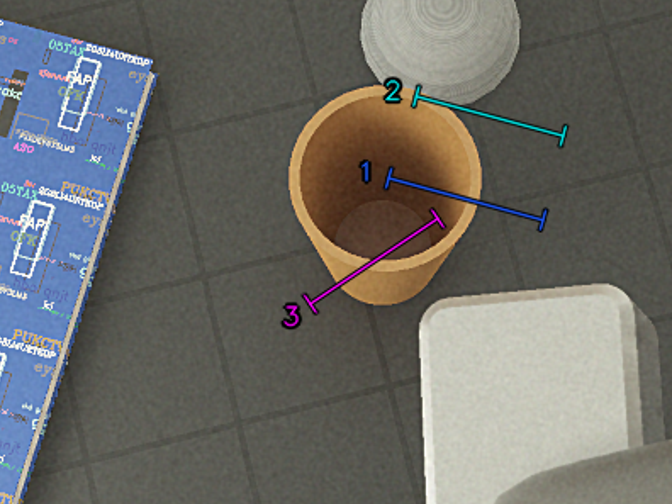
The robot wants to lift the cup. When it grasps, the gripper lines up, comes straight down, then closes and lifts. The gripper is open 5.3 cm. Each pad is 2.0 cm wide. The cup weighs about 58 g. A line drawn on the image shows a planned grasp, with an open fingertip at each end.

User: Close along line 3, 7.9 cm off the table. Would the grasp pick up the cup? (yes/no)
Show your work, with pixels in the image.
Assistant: Open fingertips: (310, 303) and (437, 218)
Way in: a finger hits the cup at (457, 221).
Answer: no
